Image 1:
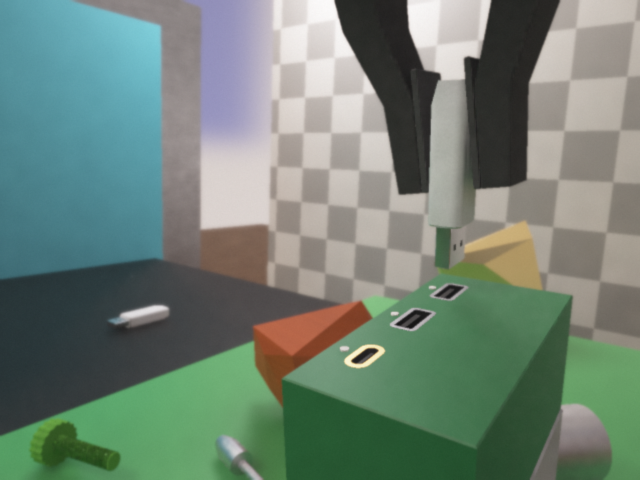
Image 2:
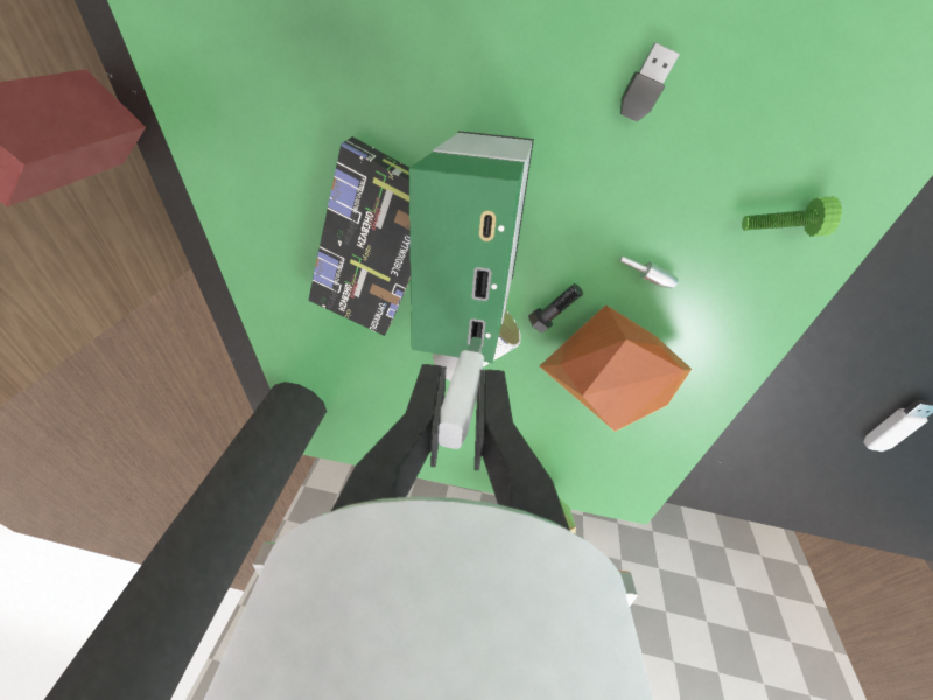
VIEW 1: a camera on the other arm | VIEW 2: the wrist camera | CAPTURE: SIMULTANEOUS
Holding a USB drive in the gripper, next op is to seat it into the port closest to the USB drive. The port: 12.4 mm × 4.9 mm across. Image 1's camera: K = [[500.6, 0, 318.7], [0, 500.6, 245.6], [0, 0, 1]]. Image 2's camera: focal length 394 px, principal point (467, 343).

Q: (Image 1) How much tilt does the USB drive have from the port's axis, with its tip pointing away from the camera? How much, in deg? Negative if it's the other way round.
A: 1
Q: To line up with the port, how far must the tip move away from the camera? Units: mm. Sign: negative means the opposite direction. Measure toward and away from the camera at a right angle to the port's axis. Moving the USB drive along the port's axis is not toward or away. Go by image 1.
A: -3
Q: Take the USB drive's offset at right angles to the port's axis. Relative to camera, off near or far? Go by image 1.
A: Far
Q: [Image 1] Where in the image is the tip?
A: (449, 263)
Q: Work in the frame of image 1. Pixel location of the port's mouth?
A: (449, 291)
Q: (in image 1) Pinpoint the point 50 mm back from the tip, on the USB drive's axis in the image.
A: (457, 83)
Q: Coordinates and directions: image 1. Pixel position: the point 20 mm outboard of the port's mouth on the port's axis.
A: (452, 224)
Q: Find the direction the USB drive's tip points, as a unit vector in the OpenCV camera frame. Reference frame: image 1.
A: [0.03, 0.96, 0.27]
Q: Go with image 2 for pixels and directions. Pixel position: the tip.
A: (476, 348)
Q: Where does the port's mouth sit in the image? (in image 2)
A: (476, 333)
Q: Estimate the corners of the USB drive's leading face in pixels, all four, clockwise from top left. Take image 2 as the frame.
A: (472, 336), (482, 338), (479, 360), (469, 359)
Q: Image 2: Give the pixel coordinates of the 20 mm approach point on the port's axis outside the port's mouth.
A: (468, 360)
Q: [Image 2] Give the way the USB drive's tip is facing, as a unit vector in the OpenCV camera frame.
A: [0.18, -0.55, 0.82]
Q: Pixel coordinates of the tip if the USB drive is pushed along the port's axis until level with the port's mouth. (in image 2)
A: (478, 338)
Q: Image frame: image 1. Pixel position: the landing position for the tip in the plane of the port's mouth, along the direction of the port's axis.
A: (448, 288)
